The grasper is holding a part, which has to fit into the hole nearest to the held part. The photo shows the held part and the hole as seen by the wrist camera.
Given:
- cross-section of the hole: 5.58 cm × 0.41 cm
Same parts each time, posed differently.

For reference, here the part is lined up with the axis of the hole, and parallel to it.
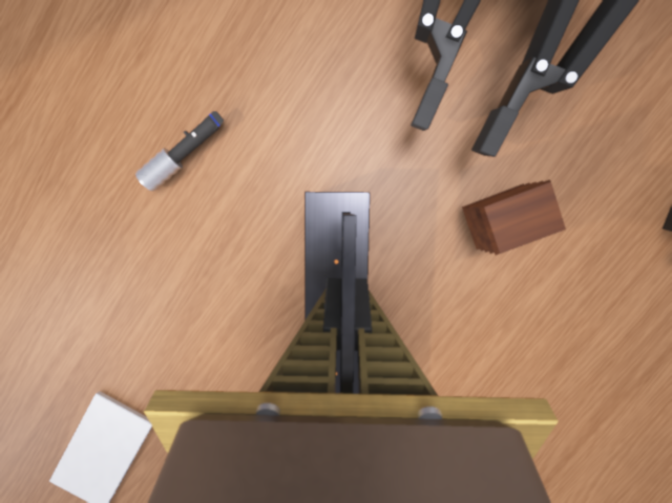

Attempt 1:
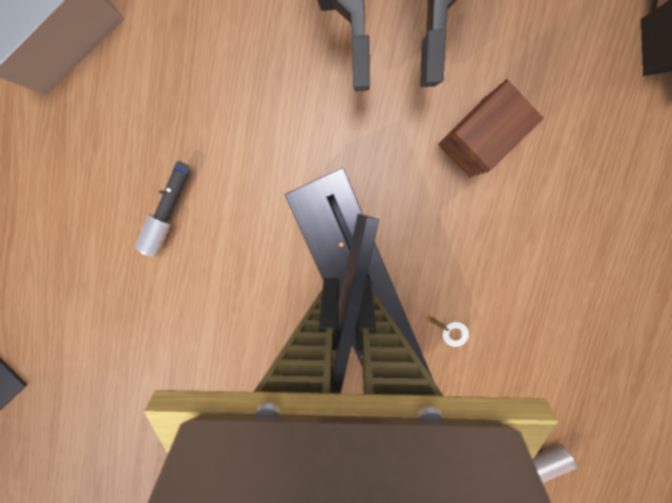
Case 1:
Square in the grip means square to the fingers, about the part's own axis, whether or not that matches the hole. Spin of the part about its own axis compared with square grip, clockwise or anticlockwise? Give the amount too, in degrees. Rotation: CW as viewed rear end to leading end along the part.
Clockwise, 10.9°
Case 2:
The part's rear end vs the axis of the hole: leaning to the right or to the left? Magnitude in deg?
0.0°
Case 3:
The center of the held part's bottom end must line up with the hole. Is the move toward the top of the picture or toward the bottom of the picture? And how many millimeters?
Up, 11 mm
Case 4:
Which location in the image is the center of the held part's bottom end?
(349, 268)
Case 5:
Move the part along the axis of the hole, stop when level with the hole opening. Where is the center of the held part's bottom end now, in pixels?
(349, 260)
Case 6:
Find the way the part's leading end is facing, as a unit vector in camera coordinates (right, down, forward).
[0.03, -0.12, 0.99]

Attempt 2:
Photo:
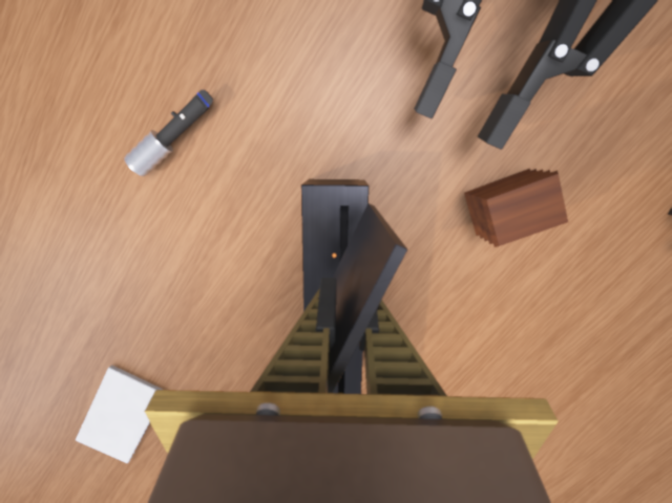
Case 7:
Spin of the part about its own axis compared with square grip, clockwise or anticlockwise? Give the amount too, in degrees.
Clockwise, 23.7°
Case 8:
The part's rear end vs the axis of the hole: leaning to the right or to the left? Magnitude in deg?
Right, 0.9°
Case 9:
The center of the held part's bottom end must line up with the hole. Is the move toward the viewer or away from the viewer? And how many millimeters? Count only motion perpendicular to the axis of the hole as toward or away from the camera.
Away, 7 mm
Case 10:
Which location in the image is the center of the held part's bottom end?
(346, 254)
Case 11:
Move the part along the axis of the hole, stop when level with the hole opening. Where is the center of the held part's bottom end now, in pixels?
(346, 243)
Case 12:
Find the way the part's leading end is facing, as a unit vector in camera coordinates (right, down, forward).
[0.01, -0.26, 0.96]

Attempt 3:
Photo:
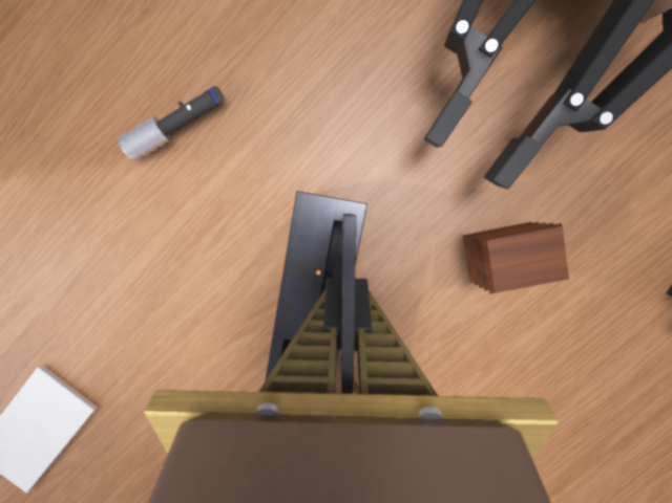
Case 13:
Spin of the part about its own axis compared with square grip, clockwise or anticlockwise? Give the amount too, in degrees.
0.0°
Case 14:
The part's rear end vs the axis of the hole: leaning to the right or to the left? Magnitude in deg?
0.0°
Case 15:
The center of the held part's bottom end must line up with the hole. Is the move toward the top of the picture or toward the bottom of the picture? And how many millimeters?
Down, 4 mm
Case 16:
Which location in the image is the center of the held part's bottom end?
(345, 268)
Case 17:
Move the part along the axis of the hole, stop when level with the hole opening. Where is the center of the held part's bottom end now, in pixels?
(345, 266)
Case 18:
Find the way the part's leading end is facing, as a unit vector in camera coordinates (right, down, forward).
[0.02, -0.12, 0.99]

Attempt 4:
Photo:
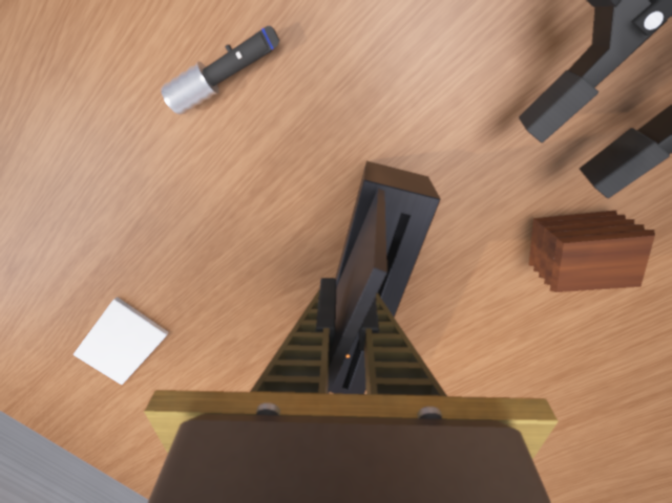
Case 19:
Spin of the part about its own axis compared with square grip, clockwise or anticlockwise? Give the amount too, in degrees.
Clockwise, 19.2°
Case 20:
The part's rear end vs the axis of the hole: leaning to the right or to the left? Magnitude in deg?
Left, 1.0°
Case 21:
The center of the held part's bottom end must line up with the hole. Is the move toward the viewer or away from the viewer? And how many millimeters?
Away, 14 mm
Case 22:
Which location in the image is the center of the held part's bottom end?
(359, 241)
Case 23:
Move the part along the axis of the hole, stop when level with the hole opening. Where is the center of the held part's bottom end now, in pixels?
(359, 238)
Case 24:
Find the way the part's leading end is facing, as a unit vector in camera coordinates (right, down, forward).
[0.12, -0.40, 0.91]

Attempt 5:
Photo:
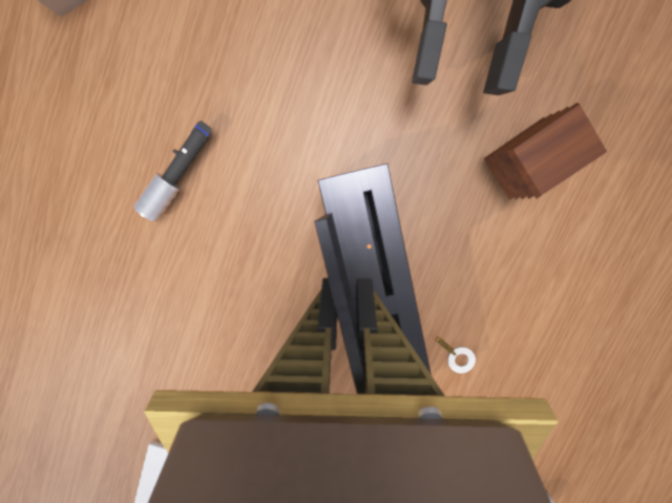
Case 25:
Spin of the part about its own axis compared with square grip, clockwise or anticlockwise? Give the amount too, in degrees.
Anticlockwise, 14.0°
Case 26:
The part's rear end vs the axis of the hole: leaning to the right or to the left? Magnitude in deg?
0.0°
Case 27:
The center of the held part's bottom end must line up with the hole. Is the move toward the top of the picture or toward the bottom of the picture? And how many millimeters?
Up, 11 mm
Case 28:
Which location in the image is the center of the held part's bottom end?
(341, 267)
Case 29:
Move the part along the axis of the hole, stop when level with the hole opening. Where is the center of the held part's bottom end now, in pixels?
(341, 264)
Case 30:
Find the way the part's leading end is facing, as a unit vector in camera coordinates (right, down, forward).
[0.01, -0.13, 0.99]

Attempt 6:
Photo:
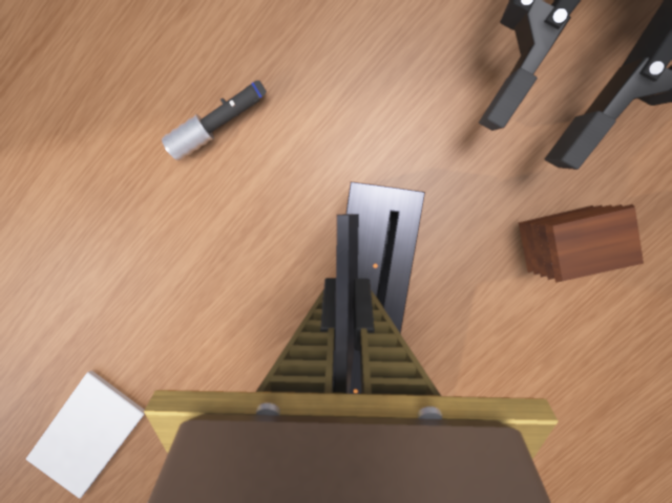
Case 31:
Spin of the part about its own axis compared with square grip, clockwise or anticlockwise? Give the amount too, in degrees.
0.0°
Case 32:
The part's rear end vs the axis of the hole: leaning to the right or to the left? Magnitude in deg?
Left, 2.5°
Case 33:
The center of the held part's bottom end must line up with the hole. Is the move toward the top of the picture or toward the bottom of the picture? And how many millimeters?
Up, 1 mm
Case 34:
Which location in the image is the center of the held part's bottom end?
(354, 269)
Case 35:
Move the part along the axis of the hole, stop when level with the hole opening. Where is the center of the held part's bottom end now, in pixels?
(354, 269)
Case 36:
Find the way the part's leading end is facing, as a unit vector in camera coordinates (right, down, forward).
[0.10, -0.11, 0.99]

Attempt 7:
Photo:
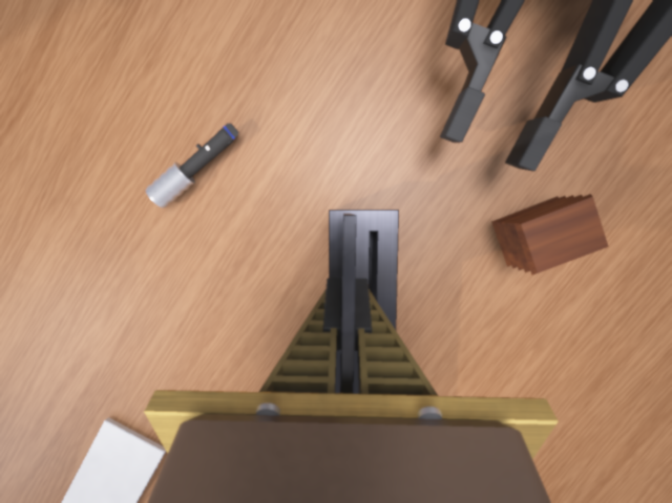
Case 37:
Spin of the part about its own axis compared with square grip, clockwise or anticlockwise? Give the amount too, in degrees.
0.0°
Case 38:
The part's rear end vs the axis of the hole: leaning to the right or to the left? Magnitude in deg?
0.0°
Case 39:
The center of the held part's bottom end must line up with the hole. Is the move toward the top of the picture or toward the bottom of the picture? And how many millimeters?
Down, 10 mm
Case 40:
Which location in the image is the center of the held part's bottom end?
(345, 268)
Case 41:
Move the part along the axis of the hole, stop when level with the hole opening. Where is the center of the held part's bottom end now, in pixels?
(345, 265)
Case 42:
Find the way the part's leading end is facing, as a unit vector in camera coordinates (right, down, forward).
[0.02, -0.12, 0.99]
